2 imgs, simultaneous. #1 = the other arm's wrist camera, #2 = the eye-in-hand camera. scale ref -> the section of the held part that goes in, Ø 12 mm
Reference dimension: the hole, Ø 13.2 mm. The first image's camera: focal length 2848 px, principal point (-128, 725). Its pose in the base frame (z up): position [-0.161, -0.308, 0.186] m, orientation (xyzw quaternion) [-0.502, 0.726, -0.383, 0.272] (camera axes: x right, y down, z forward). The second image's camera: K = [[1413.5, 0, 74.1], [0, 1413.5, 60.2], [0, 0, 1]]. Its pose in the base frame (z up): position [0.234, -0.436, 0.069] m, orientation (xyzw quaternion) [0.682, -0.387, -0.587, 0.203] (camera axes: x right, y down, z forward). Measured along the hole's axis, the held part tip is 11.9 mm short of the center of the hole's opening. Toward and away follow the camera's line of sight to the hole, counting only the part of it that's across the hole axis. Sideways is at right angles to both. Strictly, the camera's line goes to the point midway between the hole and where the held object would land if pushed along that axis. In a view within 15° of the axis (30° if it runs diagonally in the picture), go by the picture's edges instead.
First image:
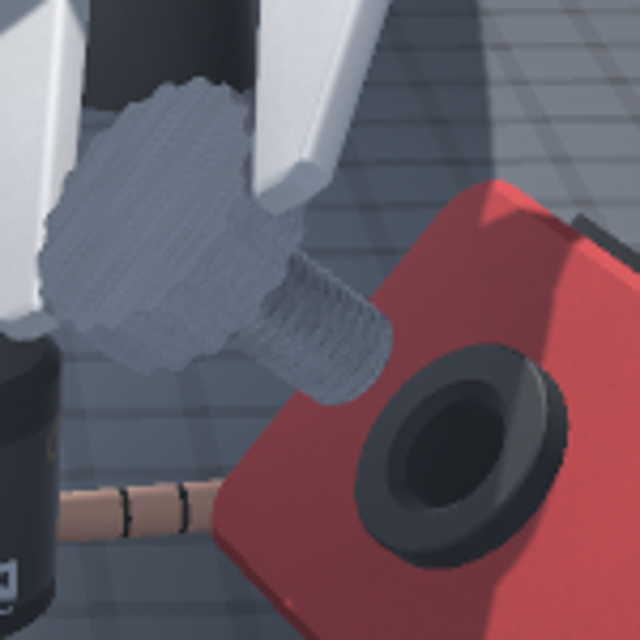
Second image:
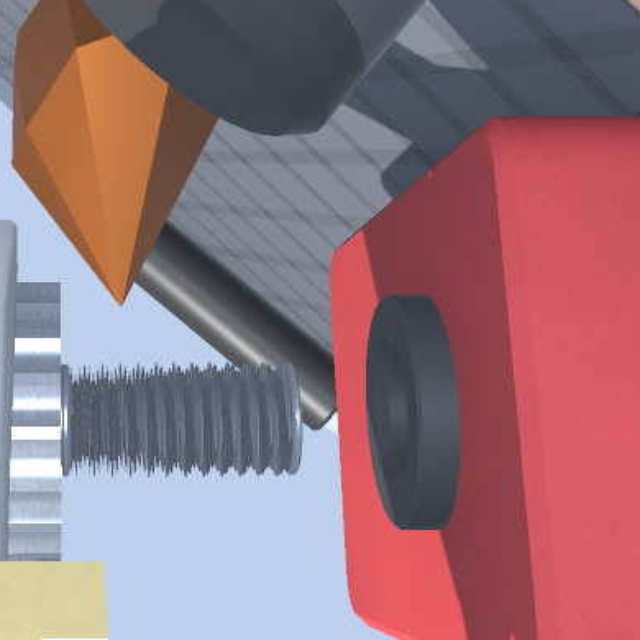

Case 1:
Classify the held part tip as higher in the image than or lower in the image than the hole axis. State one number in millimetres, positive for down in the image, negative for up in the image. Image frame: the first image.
-2
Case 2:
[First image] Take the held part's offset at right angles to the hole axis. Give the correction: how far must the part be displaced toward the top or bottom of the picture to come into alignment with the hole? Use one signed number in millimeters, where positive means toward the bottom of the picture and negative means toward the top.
+2 mm
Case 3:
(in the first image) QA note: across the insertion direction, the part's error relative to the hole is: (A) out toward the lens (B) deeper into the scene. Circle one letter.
B
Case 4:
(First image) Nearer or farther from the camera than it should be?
farther
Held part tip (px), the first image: (351, 358)
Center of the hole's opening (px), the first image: (446, 446)
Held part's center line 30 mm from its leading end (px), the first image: (166, 223)
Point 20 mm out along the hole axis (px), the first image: (329, 361)
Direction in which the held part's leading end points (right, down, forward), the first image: [0.72, 0.38, 0.58]
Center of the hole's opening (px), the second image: (389, 410)
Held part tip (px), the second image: (293, 418)
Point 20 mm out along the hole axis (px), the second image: (209, 411)
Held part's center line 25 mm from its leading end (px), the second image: (57, 419)
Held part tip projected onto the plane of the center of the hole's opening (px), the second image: (406, 417)
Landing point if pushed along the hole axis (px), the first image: (419, 408)
